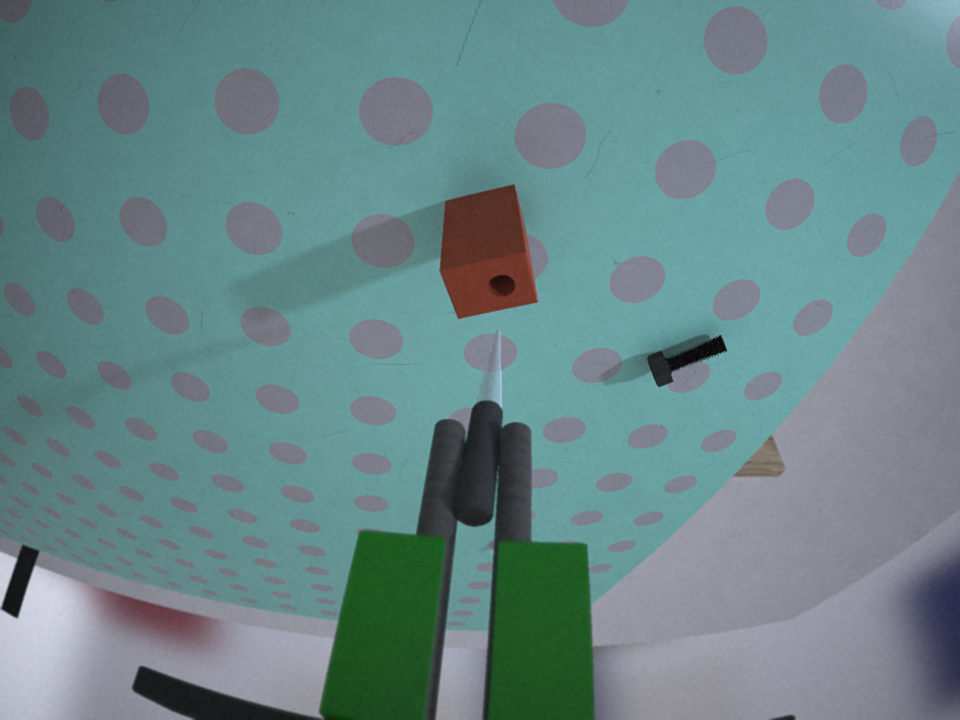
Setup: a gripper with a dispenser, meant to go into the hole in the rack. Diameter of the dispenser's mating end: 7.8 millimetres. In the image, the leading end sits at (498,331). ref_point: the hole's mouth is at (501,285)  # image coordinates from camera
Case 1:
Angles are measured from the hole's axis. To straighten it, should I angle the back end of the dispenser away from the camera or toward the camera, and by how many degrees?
Away from the camera, 15 degrees
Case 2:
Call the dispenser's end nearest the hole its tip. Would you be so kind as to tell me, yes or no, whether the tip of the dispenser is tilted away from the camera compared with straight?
Yes
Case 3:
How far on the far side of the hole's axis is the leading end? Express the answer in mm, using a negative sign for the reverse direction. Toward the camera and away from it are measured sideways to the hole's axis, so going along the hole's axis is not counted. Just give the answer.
+19.7
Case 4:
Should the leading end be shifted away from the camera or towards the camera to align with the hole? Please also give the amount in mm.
Towards, 19.7 mm
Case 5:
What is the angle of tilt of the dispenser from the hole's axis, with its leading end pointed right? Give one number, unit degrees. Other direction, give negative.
+5
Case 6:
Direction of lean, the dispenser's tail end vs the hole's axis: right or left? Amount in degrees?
Left, 5°
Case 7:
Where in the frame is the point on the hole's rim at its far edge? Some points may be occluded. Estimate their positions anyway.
(502,296)
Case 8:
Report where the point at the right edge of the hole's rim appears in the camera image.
(515,285)
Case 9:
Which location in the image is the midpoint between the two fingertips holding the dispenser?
(482,437)
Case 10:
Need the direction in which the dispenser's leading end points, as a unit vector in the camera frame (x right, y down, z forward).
[0.09, -0.51, 0.86]
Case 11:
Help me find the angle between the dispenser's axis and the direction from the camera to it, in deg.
28°
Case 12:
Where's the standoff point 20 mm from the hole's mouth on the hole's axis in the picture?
(505,326)
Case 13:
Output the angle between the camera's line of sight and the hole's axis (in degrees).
37°
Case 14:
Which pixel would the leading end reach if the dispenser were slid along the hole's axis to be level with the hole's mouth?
(498,330)
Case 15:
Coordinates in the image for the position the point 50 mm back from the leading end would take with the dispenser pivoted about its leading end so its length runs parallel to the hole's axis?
(505,449)
